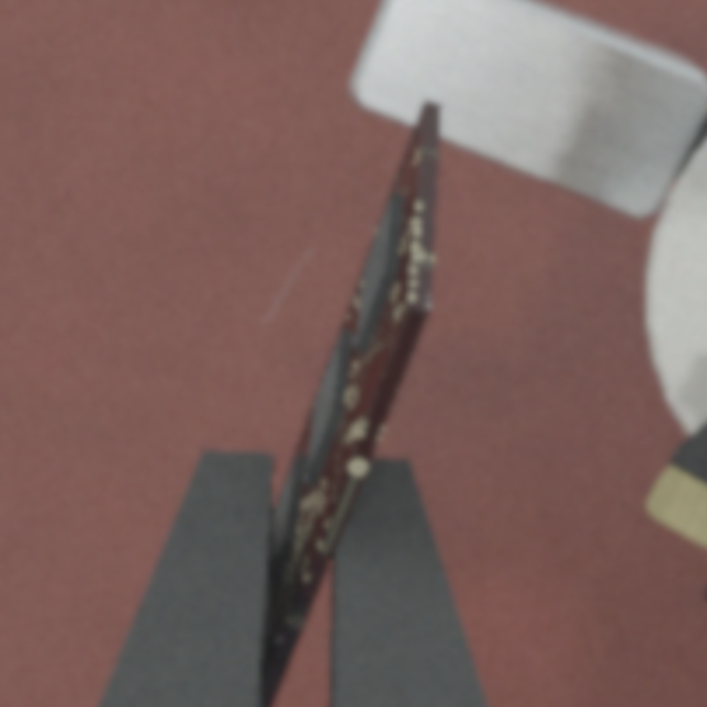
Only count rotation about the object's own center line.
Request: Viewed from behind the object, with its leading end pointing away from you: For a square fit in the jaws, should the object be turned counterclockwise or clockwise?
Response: Counterclockwise
